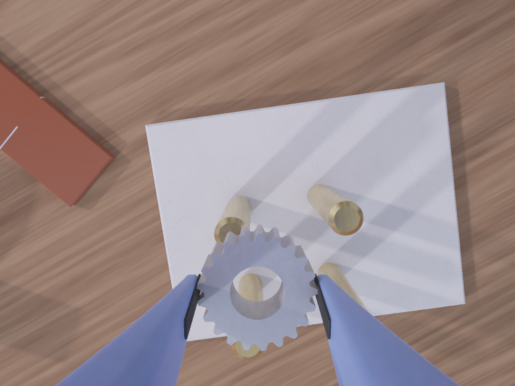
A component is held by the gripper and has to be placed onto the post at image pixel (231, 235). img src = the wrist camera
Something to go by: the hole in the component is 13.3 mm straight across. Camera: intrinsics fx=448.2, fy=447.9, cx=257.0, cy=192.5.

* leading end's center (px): (257, 277)
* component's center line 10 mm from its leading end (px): (257, 289)
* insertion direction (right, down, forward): [0.00, -0.11, 0.99]
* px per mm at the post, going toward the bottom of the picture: 3.5

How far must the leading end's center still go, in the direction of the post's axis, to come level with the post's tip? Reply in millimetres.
Unclear when looking along the axis: about 1 to 15 mm. A side view would settle it.
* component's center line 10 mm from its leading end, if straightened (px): (257, 289)
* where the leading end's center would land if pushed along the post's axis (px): (257, 270)

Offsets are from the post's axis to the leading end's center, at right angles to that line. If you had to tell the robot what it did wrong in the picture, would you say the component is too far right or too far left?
I'd say it's too far right.

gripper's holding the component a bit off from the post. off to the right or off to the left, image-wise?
to the right

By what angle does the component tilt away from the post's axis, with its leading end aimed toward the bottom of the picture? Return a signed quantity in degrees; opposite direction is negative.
0

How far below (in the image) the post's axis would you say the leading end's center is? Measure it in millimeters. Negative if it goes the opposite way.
+10.1
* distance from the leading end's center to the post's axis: 12.5 mm
